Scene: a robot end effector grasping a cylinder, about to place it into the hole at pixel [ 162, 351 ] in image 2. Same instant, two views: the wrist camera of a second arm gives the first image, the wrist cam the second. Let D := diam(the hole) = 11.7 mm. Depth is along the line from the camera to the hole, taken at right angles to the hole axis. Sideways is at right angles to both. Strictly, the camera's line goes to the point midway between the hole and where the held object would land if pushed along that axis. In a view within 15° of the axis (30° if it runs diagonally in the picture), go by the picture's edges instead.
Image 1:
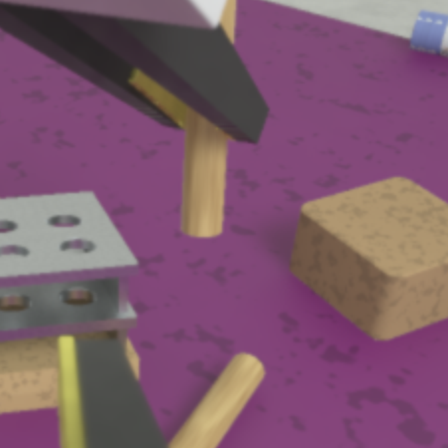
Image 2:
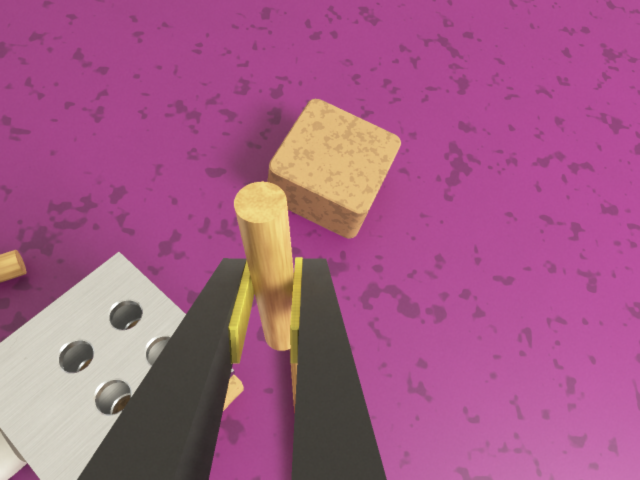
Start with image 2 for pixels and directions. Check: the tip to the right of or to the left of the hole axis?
right

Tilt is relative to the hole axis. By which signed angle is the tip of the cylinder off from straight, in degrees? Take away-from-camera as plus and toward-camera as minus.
-2.0°

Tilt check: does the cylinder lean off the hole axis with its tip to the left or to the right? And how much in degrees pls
right, 0.5°
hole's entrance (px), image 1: (77, 245)
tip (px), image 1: (201, 229)
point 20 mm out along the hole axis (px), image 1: (77, 184)
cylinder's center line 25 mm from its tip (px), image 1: (205, 143)
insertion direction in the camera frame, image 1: [0.02, 0.89, 0.45]
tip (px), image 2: (282, 334)
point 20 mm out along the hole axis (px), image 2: (147, 329)
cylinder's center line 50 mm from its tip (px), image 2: (268, 251)
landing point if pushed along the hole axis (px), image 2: (284, 351)
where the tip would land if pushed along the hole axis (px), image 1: (198, 279)
